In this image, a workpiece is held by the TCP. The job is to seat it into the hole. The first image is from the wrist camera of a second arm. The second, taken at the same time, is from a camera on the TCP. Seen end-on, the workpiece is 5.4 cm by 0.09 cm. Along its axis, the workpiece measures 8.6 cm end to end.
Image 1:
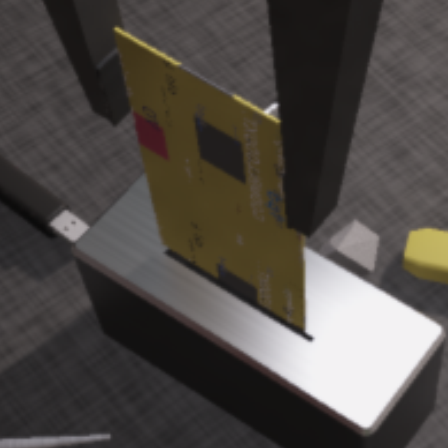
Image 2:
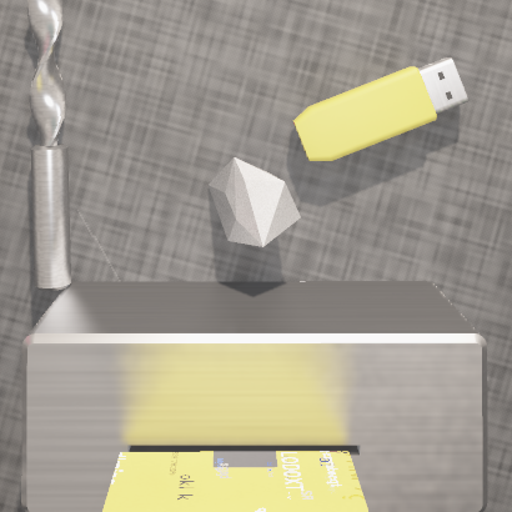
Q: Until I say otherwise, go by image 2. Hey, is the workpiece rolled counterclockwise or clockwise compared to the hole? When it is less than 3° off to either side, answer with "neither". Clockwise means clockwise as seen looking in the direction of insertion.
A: neither
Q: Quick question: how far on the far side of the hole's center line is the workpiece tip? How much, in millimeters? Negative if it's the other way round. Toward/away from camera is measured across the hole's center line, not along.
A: -0.5
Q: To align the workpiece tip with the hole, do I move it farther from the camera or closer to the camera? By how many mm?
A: farther, 0.5 mm
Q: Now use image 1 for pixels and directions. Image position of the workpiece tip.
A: (232, 286)
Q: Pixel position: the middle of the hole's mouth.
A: (238, 294)
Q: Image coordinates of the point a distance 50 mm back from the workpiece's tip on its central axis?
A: (218, 179)
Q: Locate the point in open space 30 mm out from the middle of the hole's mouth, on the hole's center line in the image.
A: (228, 237)
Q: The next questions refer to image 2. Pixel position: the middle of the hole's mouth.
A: (243, 450)
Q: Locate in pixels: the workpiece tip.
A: (234, 453)
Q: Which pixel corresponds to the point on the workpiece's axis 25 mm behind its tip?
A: (235, 507)
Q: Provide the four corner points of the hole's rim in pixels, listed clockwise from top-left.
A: (127, 445), (359, 445), (360, 455), (127, 455)
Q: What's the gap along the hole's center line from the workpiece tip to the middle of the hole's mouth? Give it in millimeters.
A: 2.4 mm
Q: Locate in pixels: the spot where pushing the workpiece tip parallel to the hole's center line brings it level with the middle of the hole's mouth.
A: (234, 448)
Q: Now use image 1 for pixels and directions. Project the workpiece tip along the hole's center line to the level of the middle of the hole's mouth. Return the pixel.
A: (233, 290)
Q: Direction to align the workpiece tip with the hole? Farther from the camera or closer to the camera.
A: closer
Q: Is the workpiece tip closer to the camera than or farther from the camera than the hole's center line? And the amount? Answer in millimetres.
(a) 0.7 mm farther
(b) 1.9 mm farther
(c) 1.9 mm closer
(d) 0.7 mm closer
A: b
